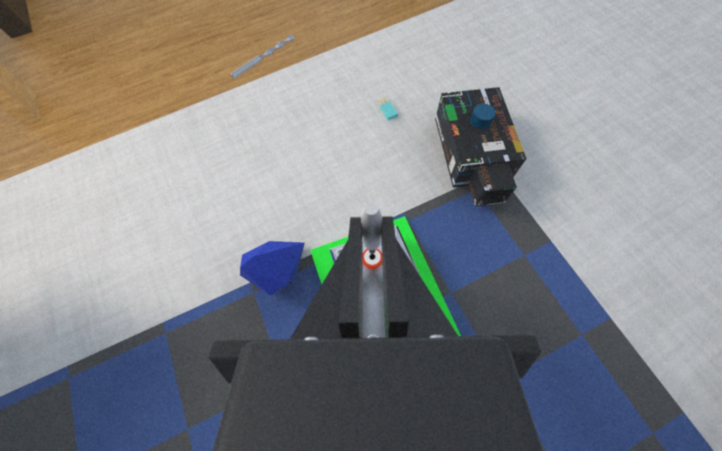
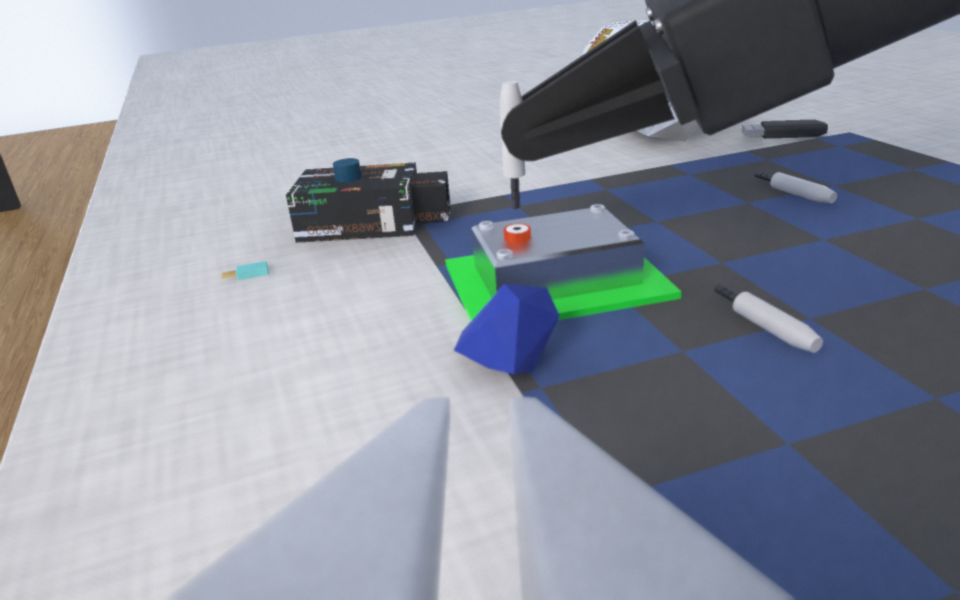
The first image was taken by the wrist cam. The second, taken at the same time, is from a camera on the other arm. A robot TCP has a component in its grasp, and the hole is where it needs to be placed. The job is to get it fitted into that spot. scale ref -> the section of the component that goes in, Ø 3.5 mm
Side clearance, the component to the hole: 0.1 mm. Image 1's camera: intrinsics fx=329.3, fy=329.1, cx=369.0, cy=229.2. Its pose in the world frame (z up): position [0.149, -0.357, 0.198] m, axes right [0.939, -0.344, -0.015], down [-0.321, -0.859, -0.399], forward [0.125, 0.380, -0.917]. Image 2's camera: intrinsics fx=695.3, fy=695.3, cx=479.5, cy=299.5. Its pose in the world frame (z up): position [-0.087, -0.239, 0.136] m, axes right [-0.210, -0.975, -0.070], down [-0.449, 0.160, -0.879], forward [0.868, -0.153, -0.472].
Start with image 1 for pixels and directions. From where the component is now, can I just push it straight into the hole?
Yes. It's lined up and straight, so guide it straight in.
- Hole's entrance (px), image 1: [372, 256]
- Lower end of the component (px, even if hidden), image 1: [372, 251]
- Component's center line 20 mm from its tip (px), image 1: [371, 236]
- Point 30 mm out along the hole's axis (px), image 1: [371, 235]
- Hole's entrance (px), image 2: [517, 228]
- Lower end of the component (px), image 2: [516, 208]
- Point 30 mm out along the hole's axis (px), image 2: [513, 156]
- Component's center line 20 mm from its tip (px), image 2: [513, 159]
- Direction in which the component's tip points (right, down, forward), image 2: [0.07, 0.88, 0.47]
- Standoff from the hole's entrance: 8.8 mm
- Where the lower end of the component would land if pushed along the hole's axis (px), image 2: [517, 228]
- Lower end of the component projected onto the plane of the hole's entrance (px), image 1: [372, 256]
